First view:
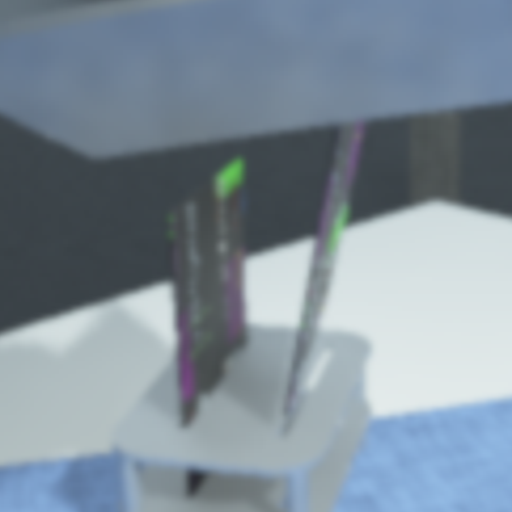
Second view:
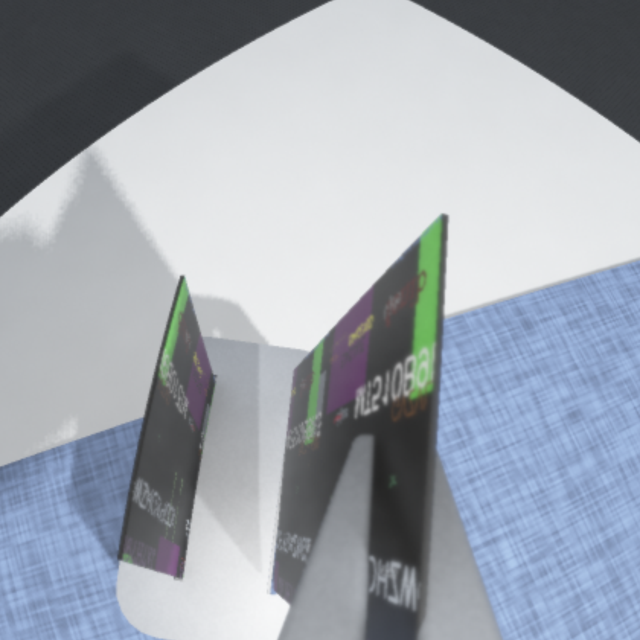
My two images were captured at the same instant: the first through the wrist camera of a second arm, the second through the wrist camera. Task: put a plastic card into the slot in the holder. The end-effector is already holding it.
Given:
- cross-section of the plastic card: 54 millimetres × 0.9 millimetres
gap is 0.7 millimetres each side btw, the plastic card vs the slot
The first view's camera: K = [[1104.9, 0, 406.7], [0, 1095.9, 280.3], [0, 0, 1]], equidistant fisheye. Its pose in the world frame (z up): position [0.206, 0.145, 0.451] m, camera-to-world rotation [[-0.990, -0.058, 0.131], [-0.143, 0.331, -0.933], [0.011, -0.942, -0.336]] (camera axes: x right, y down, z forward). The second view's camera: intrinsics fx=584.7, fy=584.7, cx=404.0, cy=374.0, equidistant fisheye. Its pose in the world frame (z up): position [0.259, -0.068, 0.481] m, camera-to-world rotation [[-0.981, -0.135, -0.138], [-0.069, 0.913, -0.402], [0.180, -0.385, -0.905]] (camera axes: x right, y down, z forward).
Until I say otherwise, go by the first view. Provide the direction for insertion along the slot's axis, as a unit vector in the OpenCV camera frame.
[-0.01, 0.94, 0.34]

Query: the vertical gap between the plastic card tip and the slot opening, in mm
8.9 mm

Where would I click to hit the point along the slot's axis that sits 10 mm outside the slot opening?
(306, 350)

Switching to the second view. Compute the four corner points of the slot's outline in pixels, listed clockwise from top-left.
(293, 385), (302, 387), (276, 595), (266, 594)

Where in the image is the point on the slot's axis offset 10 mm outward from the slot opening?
(283, 478)

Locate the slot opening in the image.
(284, 486)

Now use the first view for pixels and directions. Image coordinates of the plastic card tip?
(307, 354)

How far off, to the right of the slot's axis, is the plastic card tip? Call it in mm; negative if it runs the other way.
0.1

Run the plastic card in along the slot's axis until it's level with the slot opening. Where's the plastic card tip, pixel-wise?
(308, 386)

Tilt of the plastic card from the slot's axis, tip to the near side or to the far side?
Far side

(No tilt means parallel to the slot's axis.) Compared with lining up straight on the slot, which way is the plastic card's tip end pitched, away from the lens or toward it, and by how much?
Away from the lens, 12°

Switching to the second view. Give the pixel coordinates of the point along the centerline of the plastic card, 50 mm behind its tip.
(338, 468)

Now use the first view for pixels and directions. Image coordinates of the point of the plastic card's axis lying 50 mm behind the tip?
(341, 174)

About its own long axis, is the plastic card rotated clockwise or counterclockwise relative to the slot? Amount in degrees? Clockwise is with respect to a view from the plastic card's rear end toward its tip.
Counterclockwise, 3°

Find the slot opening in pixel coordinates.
(307, 386)

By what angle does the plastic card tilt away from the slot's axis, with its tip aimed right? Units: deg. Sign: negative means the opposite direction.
-10

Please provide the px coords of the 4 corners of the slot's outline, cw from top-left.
(326, 344), (334, 344), (285, 437), (275, 436)

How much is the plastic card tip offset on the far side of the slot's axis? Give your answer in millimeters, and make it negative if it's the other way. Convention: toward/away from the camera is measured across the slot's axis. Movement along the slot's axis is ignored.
0.0

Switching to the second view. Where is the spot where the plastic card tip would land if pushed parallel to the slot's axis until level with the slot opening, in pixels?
(284, 486)

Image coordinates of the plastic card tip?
(283, 479)
